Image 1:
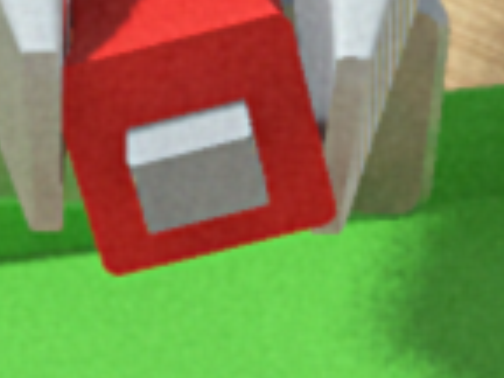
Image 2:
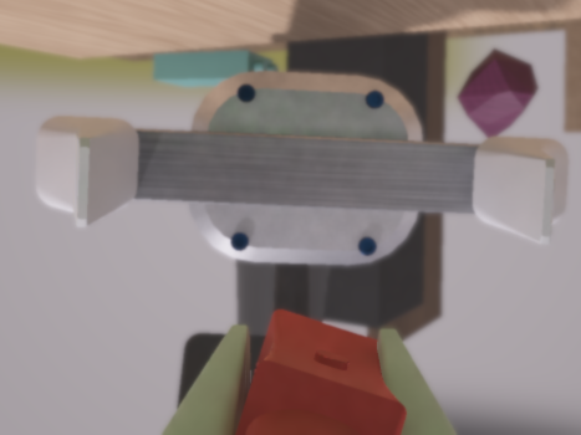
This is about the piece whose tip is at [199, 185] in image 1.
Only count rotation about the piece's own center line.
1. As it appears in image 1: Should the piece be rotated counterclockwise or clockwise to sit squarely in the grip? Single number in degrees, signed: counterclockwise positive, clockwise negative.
-16.1
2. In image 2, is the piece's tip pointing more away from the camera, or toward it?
away
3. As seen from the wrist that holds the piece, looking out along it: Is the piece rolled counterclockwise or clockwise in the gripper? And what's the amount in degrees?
16.1° clockwise
